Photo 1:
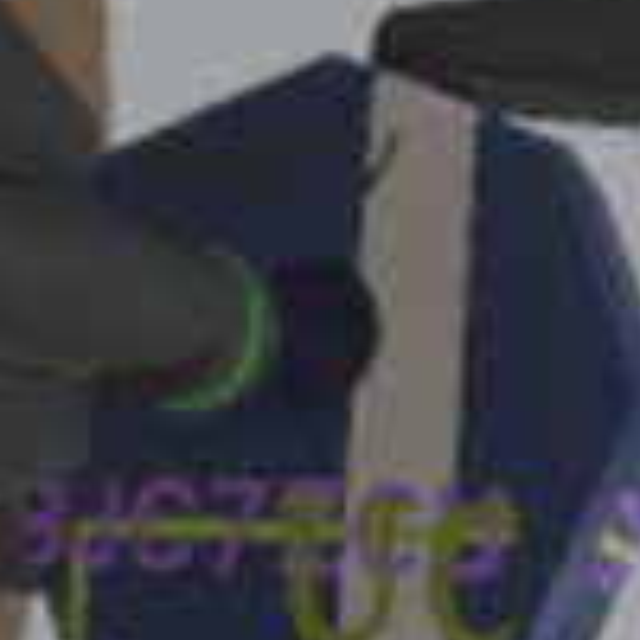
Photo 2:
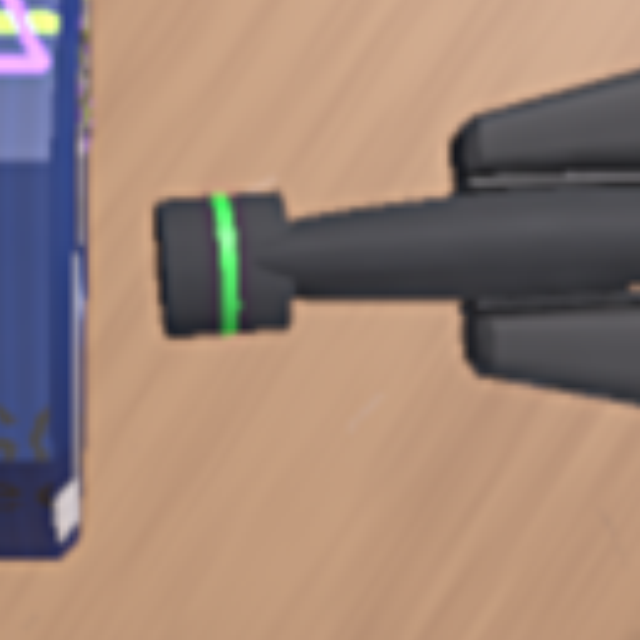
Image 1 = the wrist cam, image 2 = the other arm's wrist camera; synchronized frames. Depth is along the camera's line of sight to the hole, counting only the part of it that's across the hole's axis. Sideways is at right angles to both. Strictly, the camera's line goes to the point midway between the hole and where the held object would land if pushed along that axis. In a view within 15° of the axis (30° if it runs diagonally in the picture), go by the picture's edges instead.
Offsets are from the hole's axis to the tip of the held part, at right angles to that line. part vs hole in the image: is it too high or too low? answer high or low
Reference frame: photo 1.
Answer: low
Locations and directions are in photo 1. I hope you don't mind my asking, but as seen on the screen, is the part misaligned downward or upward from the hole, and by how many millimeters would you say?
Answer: Downward, 3.1 mm
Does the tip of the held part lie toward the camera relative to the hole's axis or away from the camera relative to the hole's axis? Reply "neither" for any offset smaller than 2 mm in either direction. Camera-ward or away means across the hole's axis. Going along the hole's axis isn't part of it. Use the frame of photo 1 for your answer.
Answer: Away
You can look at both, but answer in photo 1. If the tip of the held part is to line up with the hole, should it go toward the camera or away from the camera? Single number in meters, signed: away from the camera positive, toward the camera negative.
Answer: -0.0038
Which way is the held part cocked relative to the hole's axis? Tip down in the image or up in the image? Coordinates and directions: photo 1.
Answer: Up
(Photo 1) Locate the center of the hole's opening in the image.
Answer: (301, 334)
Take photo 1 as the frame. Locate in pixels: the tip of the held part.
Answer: (207, 331)
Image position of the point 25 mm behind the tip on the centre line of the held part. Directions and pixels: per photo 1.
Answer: (43, 287)
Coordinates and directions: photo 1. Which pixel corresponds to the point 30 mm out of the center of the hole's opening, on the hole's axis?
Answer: (141, 235)
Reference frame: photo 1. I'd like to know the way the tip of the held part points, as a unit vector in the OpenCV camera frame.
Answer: [0.14, -0.01, 0.99]
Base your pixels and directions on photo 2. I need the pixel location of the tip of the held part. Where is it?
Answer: (159, 270)
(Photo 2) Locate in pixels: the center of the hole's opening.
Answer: (81, 274)
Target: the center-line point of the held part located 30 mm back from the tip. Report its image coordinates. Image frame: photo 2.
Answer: (528, 244)
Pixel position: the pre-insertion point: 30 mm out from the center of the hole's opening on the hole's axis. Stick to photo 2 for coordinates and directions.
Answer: (472, 279)
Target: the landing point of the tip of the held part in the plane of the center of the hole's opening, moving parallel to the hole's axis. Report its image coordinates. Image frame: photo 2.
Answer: (83, 269)
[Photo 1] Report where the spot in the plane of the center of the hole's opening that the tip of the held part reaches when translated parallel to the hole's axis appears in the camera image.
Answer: (237, 347)
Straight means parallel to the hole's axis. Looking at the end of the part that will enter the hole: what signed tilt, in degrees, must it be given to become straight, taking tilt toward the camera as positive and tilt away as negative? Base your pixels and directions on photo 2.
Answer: -2°
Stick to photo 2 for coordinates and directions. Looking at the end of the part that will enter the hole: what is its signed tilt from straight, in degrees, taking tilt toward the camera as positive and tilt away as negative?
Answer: 2°
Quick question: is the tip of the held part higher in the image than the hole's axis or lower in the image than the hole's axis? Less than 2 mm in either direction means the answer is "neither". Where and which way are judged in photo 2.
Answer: neither
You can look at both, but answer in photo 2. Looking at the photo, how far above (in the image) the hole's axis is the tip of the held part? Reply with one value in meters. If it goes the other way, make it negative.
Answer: 0.0004
